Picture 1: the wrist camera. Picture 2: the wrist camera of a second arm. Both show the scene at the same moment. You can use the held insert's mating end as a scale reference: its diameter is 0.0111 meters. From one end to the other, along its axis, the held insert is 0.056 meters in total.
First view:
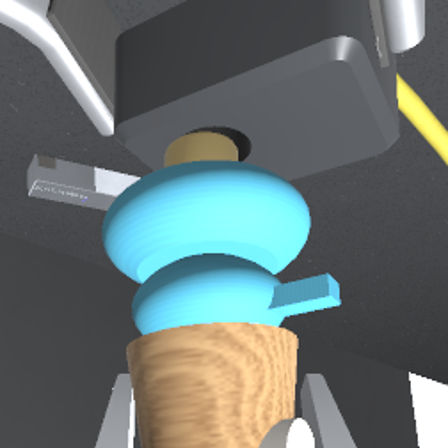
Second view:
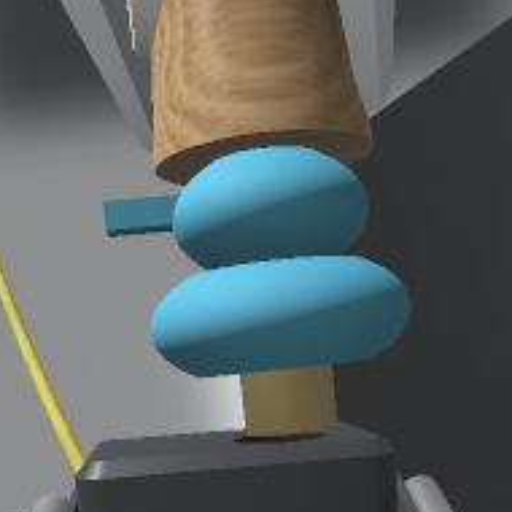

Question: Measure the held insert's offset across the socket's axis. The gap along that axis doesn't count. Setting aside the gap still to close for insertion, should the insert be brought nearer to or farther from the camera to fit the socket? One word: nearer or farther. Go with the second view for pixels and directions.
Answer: farther
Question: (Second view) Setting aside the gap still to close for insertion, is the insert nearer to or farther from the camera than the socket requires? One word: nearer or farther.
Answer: nearer
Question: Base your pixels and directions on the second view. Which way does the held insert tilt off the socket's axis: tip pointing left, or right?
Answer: Right
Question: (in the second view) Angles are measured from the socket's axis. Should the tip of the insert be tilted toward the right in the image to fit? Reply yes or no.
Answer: no
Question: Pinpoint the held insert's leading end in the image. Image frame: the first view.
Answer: (200, 153)
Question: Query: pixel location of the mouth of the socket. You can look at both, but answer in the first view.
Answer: (212, 149)
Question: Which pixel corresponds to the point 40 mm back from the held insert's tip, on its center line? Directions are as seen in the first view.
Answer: (214, 414)
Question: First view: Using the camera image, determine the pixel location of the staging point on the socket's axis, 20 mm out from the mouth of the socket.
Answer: (213, 276)
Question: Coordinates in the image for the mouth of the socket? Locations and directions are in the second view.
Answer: (279, 437)
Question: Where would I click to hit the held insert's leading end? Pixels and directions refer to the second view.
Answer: (291, 430)
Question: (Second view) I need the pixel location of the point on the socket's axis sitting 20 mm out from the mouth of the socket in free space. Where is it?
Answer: (268, 266)
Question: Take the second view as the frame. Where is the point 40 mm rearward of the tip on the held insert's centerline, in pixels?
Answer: (254, 64)
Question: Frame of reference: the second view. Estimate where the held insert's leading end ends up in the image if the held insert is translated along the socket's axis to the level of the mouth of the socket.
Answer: (291, 437)
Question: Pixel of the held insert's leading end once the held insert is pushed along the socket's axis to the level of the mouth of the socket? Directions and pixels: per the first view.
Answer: (200, 147)
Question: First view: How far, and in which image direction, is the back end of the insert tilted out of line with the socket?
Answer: 2.5° to the right
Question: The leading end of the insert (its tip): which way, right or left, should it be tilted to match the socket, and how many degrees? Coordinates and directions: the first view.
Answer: Right, 2.5°
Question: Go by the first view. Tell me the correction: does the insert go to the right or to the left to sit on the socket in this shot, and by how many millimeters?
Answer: To the right, 2 millimeters
